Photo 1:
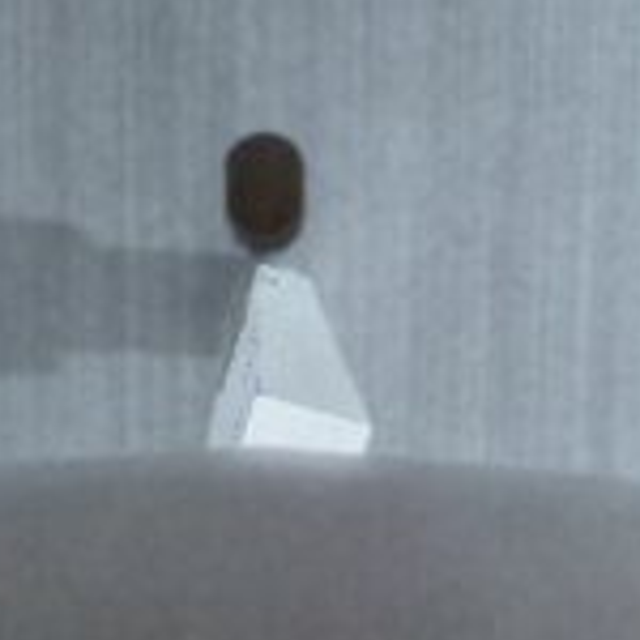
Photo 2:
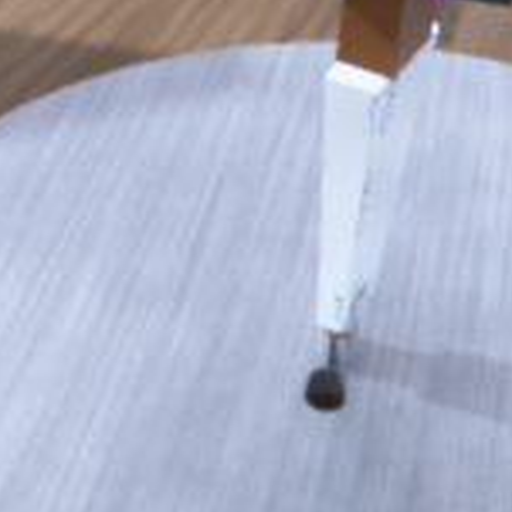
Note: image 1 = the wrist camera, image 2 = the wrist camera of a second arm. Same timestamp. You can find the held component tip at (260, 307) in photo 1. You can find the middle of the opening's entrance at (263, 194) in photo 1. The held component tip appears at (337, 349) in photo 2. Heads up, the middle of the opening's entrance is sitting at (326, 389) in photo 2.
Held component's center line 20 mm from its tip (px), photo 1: (260, 421)
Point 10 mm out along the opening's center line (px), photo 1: (263, 241)
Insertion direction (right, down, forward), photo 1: [0.07, -0.28, 0.96]
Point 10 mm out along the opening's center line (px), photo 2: (337, 324)
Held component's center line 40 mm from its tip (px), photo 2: (382, 61)
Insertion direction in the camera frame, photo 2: [0.04, 0.69, 0.73]
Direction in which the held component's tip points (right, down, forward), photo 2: [0.04, 0.69, 0.73]
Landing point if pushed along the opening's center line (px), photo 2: (337, 350)
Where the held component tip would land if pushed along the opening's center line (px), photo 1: (260, 307)

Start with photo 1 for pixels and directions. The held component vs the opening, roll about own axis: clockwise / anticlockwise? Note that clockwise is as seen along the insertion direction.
Clockwise

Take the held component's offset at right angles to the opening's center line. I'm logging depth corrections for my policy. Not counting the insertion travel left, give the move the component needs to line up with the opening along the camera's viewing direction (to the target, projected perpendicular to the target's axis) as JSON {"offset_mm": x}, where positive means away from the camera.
{"offset_mm": -7.0}

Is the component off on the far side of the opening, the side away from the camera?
Yes
